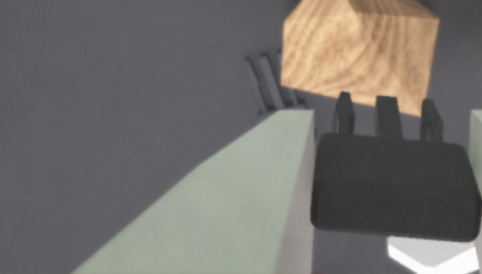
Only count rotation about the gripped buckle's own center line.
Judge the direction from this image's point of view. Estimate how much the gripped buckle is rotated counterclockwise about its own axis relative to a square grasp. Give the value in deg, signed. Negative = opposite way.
-5

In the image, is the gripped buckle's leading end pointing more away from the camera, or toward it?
away
